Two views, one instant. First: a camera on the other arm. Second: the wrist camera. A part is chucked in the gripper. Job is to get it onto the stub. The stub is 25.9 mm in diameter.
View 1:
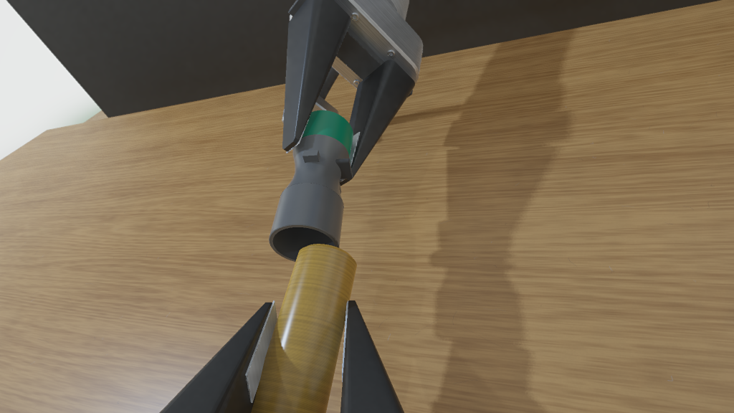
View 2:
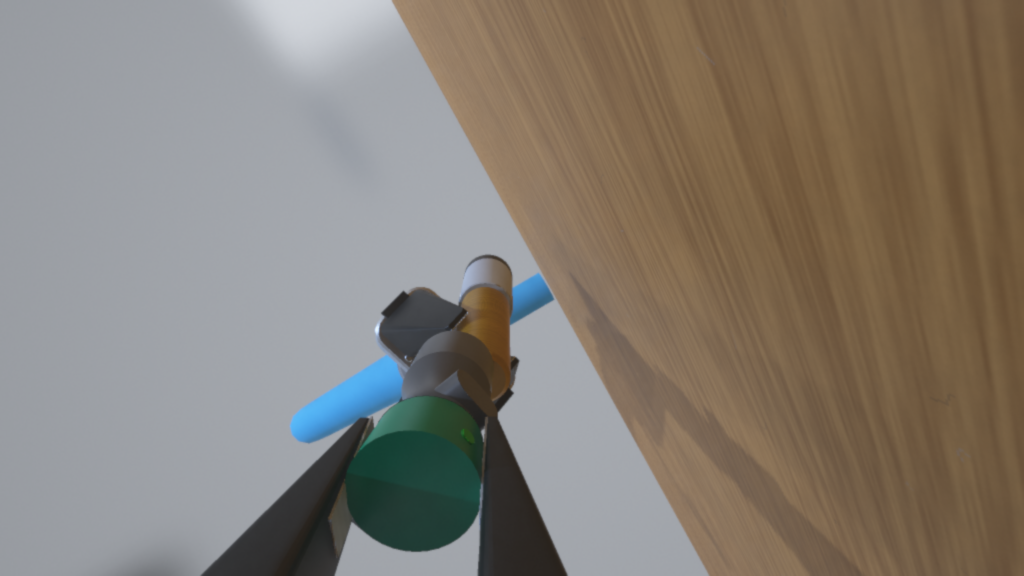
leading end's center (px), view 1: [304, 245]
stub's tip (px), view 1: [328, 256]
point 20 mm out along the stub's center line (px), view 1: [338, 218]
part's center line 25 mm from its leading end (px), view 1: [312, 203]
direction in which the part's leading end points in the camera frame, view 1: [-0.04, 0.76, -0.65]
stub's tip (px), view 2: [478, 379]
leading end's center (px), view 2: [454, 367]
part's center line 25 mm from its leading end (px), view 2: [445, 395]
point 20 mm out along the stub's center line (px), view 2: [476, 409]
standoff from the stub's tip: 2.7 mm
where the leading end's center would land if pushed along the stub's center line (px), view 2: [455, 364]
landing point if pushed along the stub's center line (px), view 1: [302, 251]
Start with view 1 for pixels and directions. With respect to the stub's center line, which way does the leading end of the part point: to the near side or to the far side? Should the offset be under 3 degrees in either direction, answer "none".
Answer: near side
